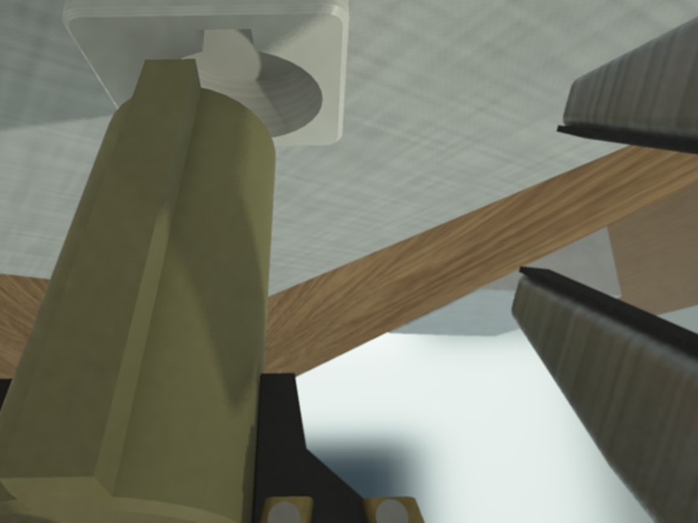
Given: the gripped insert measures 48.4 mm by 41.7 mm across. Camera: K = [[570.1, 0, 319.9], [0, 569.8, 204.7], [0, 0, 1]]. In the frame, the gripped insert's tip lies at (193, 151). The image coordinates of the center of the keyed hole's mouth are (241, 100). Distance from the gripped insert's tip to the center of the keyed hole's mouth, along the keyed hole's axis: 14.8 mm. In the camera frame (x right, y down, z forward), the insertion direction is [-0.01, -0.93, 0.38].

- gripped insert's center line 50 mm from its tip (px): (157, 324)
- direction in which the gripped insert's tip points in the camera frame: [-0.02, -0.73, 0.68]
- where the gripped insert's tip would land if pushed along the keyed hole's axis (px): (197, 101)

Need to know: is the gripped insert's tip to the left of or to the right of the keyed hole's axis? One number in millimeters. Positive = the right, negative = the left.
-11.2

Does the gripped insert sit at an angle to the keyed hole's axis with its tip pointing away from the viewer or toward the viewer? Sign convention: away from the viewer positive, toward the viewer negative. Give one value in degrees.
21

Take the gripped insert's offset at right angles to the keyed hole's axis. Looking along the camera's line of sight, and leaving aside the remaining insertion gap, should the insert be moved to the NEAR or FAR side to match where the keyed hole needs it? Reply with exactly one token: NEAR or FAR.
NEAR

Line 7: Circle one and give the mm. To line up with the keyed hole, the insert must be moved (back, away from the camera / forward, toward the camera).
Forward, toward the camera, 2.4 mm

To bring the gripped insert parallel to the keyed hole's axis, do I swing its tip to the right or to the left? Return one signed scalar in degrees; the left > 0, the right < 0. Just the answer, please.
4

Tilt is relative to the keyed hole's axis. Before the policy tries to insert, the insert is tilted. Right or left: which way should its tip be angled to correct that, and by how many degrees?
Left, 4 degrees
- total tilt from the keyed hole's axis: 21°
